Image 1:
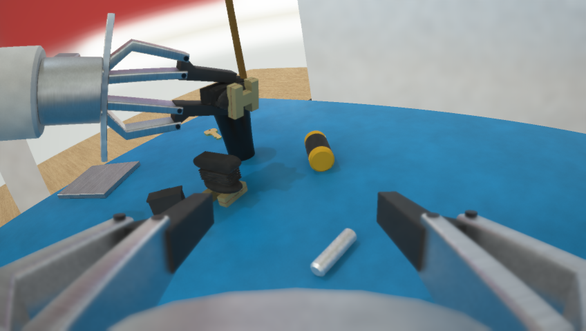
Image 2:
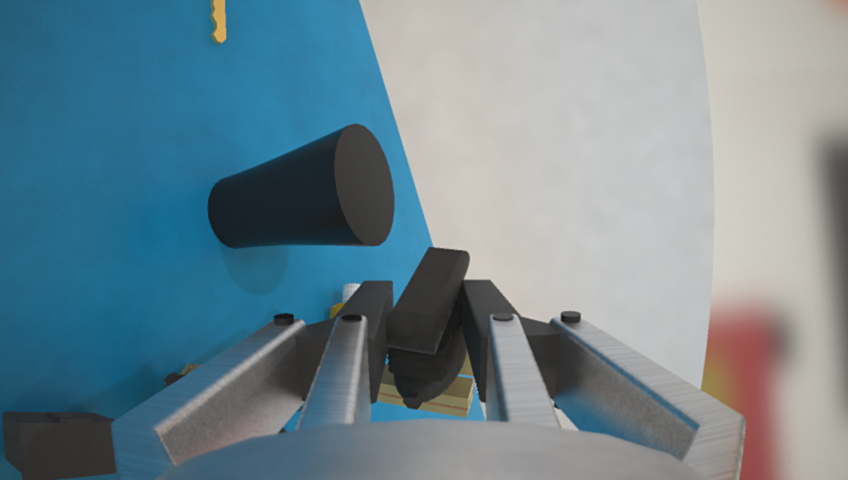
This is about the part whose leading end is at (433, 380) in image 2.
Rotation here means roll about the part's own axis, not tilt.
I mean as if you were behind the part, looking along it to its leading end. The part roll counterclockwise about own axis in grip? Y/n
no
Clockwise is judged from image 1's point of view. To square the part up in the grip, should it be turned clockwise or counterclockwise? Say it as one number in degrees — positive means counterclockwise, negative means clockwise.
-16
